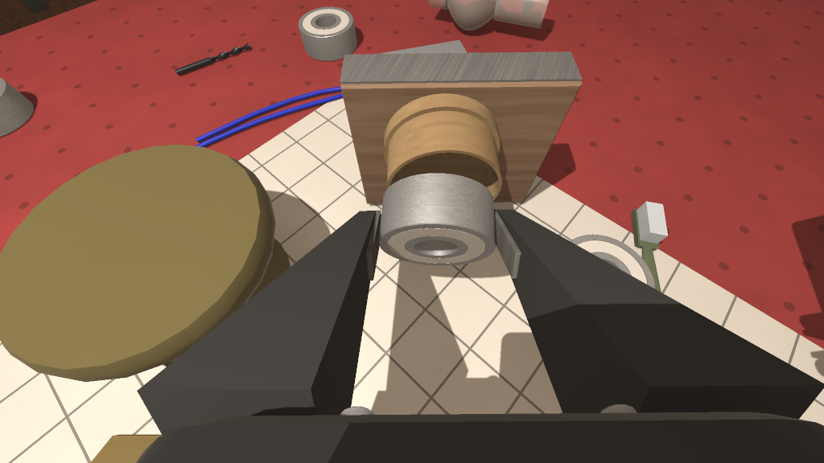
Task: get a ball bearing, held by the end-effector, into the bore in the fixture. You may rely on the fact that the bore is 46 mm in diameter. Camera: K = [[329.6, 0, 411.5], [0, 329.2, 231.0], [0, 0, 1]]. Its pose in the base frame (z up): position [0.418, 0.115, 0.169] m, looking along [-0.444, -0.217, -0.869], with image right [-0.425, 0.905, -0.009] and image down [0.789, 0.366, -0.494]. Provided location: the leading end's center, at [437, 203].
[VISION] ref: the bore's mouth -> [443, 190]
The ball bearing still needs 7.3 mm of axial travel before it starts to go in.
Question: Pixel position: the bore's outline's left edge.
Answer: [390, 194]

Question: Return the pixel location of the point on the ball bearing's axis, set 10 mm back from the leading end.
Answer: [436, 225]

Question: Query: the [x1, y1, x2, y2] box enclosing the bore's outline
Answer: [390, 153, 498, 218]

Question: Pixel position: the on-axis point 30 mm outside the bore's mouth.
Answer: [447, 253]

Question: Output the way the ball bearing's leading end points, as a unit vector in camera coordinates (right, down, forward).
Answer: [0.06, -0.92, 0.40]

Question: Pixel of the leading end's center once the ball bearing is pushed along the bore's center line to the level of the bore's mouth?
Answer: [436, 189]

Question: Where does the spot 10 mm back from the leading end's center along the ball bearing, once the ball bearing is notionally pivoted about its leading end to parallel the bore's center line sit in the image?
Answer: [438, 224]

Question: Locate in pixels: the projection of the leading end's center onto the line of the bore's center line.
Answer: [444, 204]

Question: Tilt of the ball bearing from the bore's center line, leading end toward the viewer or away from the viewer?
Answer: Toward

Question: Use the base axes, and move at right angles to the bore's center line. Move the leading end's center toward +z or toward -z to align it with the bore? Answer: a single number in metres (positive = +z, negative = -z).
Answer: -0.0007

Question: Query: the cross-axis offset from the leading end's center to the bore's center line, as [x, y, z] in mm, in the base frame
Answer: [-1.3, 2.7, -0.7]

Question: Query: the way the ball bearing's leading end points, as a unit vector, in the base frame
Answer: [-0.92, -0.37, 0.11]

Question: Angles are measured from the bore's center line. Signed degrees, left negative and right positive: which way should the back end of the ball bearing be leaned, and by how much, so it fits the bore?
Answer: +4.5°

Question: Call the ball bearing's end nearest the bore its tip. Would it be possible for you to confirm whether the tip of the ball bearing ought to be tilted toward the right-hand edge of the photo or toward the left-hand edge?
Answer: It ought to be tilted toward the left-hand edge.
